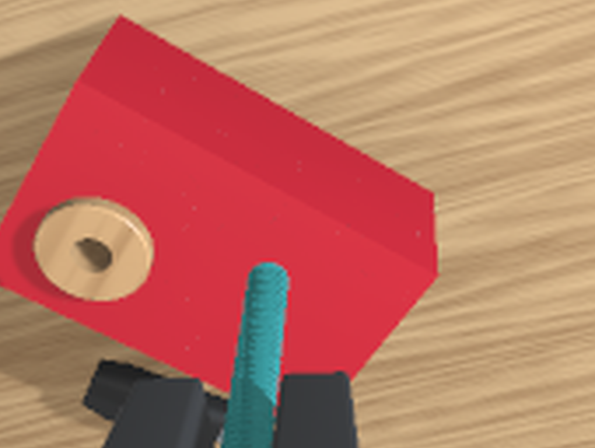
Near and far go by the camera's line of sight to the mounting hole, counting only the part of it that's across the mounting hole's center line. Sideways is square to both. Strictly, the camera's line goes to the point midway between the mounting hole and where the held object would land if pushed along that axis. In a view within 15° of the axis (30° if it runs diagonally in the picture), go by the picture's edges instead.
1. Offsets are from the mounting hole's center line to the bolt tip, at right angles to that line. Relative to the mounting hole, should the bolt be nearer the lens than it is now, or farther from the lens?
Farther
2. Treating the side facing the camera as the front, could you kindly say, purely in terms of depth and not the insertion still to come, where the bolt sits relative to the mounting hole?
In front of it
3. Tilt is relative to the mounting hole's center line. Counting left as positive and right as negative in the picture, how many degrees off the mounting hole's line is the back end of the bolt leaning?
-1.9°
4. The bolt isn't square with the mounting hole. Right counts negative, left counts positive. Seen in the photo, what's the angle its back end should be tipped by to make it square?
1.9°
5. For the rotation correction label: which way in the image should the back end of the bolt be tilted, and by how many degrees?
Left, 1.9°
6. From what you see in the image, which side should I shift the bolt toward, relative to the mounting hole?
The left
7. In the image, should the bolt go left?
Yes
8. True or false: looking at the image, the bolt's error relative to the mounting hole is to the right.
True
